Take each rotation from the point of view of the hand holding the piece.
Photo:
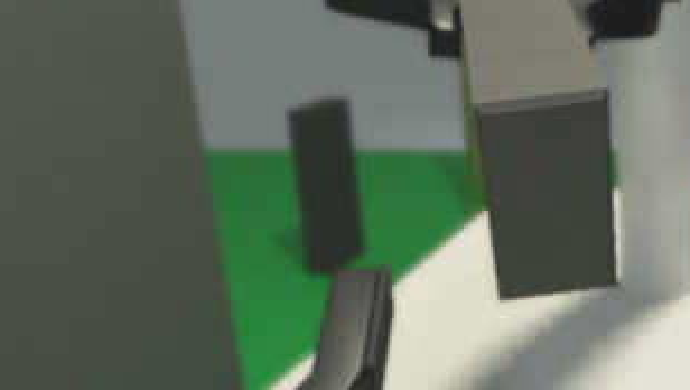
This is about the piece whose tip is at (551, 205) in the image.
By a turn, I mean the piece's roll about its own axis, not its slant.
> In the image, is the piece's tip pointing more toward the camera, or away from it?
Toward
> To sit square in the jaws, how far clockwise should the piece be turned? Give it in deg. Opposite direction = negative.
-11.6
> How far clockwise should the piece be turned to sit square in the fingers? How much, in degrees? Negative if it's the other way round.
-11.6
